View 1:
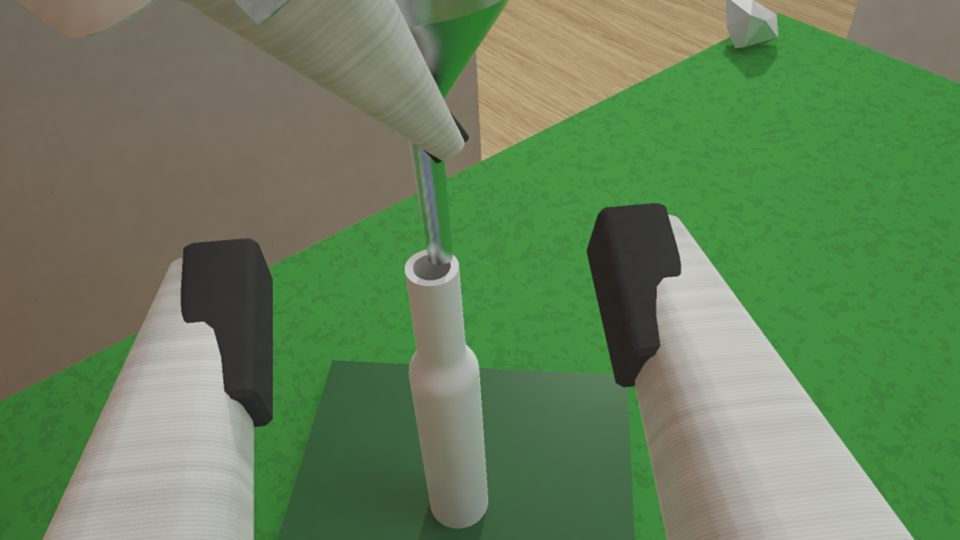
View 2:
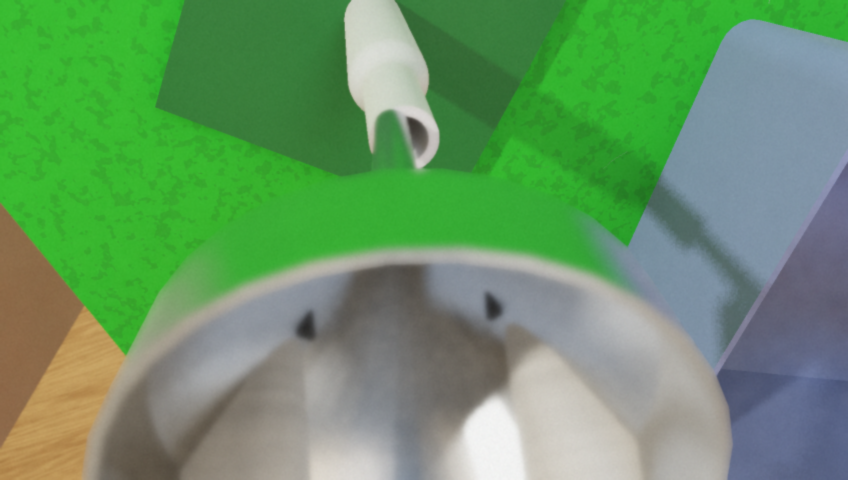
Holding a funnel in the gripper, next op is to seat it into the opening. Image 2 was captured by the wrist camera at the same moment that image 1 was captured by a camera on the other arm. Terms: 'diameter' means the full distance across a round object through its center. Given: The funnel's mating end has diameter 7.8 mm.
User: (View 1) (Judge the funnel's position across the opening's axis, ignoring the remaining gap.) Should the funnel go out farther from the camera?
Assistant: No
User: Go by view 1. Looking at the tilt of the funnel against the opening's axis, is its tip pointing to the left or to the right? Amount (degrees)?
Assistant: Right, 1°
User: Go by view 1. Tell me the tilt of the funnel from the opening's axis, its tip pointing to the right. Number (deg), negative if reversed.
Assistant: +1
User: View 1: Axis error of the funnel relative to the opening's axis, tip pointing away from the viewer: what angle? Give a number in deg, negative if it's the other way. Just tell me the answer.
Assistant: -3
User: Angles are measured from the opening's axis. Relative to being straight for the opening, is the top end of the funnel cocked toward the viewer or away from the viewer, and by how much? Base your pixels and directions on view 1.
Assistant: Away from the viewer, 3°
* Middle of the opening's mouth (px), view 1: (431, 267)
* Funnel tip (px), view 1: (440, 256)
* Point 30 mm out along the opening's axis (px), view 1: (419, 165)
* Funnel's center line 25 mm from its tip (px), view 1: (429, 170)
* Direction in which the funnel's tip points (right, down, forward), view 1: [0.07, 0.76, 0.65]
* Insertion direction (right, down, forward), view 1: [0.05, 0.73, 0.68]
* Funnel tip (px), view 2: (391, 125)
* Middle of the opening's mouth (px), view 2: (404, 140)
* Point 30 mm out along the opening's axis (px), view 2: (424, 217)
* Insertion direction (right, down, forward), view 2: [-0.12, -0.51, 0.85]
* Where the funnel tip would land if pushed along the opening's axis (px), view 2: (391, 124)
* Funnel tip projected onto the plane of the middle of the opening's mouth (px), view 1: (440, 257)
